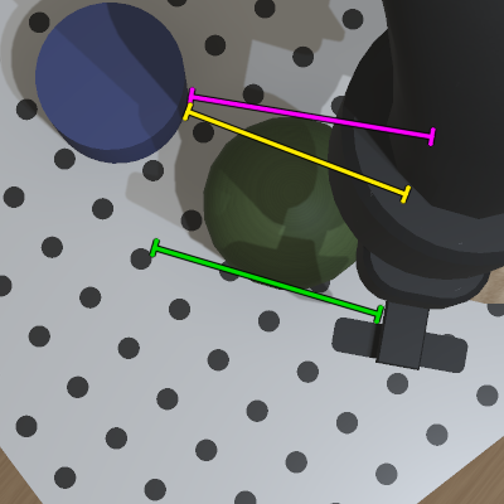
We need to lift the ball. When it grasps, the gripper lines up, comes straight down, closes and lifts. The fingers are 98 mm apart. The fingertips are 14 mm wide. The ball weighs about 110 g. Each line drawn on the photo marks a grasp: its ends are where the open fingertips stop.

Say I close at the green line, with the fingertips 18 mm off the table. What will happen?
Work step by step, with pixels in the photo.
Open fingertips: [154, 247] and [378, 314]
Way in: clear.
The fingers overlap it by 42 mm from their tips.
They meet a corner or a slope.
That's too steep for friction to hold.
Answer: It slips out as the fingers close.
